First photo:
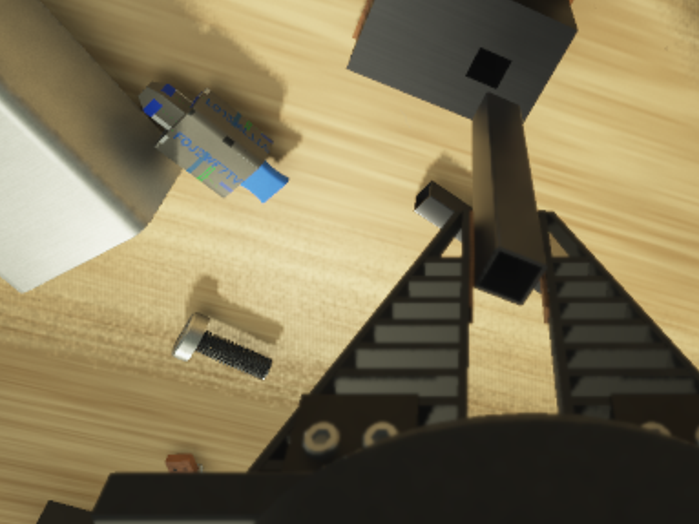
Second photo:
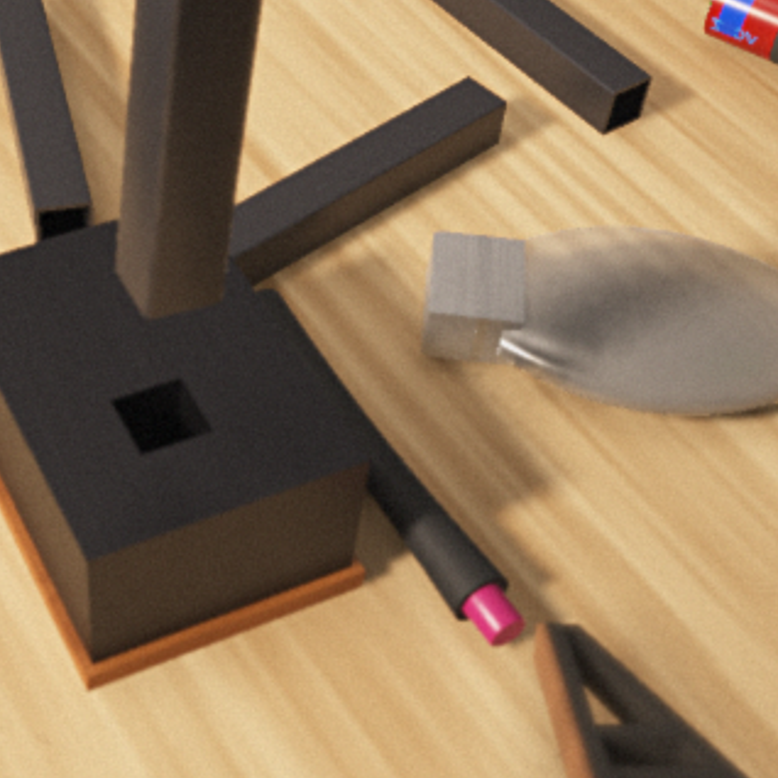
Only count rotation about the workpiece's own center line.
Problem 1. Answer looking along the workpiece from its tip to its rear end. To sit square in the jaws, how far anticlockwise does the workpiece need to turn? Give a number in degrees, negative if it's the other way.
-26
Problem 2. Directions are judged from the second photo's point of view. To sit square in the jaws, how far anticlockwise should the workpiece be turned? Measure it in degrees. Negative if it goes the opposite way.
26
